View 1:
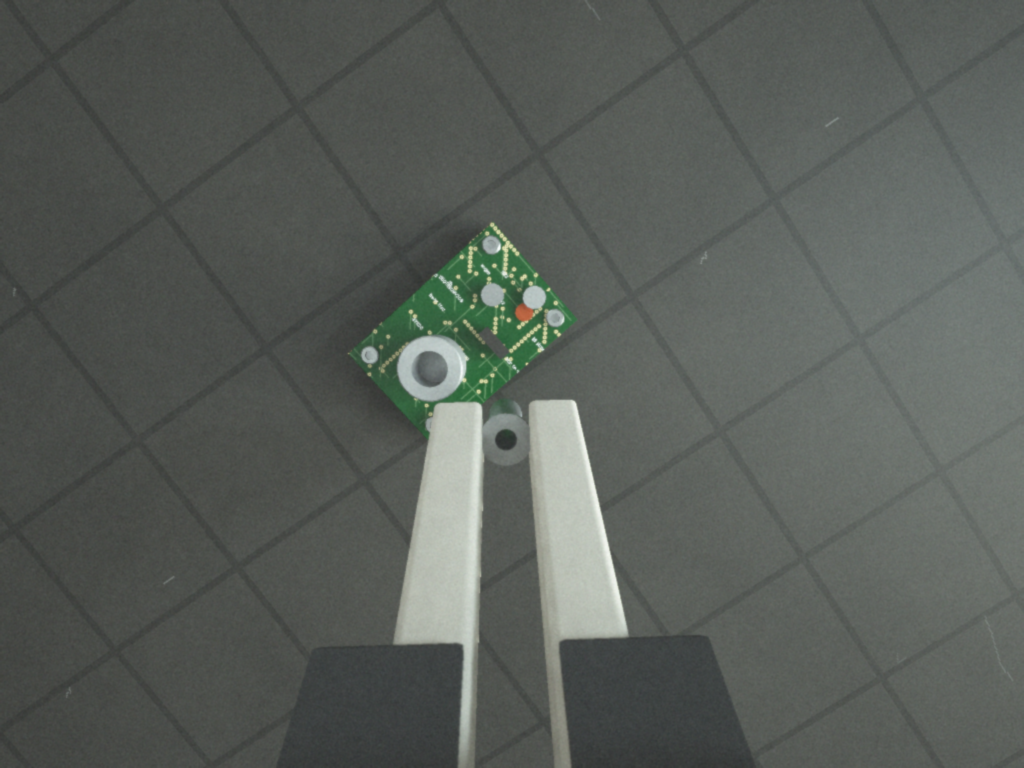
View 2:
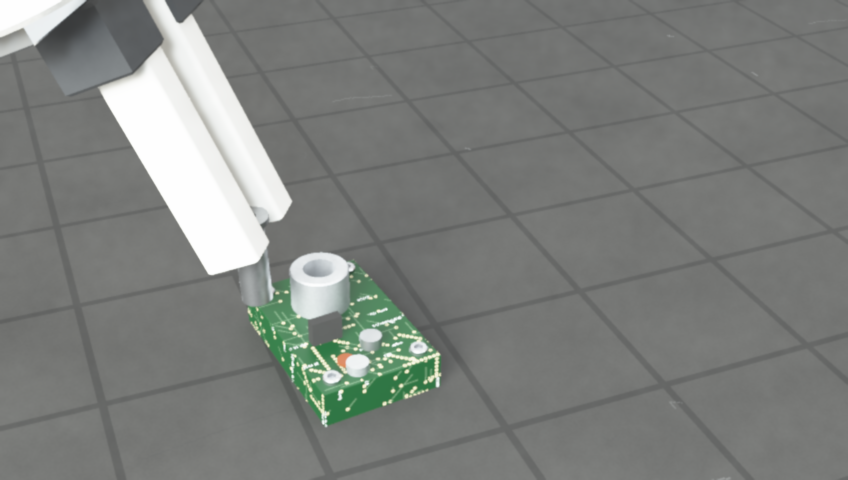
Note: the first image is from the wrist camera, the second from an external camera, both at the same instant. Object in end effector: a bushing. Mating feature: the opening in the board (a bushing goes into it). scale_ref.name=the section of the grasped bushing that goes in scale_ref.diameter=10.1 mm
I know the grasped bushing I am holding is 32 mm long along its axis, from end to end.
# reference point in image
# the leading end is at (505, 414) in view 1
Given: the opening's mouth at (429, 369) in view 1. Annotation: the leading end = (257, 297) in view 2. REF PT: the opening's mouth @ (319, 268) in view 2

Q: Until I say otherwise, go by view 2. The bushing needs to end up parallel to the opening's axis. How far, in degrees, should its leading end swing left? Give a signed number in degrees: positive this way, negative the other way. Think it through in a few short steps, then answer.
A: Leading end at (257, 297)
10 mm back along its center line: (254, 272)
If it were straight, that would be at (255, 272)
The difference has a component of 1.1 px left
At about 3.1 px/mm, that's 1.1 / 3.1 = 0.4 mm
Its back end leans asin(0.4 / 10) = 2° that way, so its leading end points right
So: 2
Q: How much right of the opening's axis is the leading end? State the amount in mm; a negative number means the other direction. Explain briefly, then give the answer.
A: Leading end at (257, 297), opening at (319, 268)
Gap along the axis ≈ 1.6 mm
Pushed straight in, it lands at (257, 301)
Its miss has a component of 63.5 px left
Scale that way ≈ 2.97 px/mm
Offset = 63.5 / 2.97 = 21.4 mm
So: -21.4
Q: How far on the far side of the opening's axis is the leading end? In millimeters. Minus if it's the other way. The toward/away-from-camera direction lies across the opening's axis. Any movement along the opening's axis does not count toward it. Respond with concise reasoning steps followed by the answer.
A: Leading end at (257, 297), opening at (319, 268)
Gap along the axis ≈ 1.6 mm
Pushed straight in, it lands at (257, 301)
Its miss has a component of 29.0 px closer to the camera
Scale that way ≈ 1.67 px/mm
Offset = 29.0 / 1.67 = 17.4 mm
So: -17.4
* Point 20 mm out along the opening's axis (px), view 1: (419, 375)
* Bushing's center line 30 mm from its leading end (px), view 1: (505, 438)
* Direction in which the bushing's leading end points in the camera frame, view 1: [-0.02, -0.15, 0.99]
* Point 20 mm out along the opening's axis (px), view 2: (316, 219)
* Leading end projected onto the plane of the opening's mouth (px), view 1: (505, 413)
